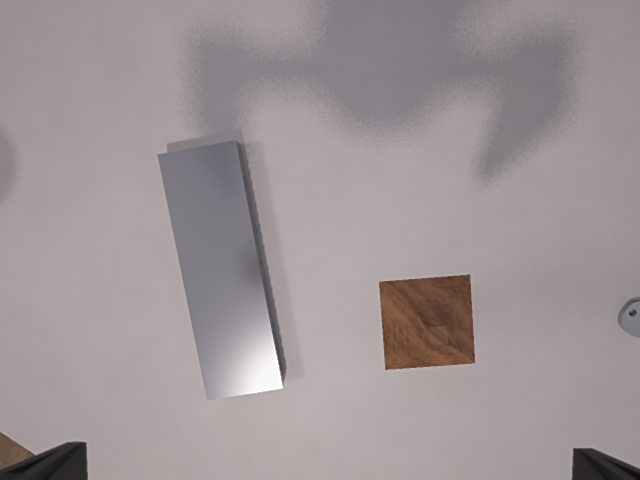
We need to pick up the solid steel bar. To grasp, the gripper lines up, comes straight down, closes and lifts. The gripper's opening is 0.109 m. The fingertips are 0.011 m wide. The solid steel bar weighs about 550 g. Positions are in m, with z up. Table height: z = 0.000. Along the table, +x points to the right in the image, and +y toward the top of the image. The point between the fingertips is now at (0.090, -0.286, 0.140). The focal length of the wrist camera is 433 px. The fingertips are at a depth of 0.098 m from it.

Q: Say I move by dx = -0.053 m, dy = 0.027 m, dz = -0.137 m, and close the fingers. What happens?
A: It's held firmly, and lifts cleanly.
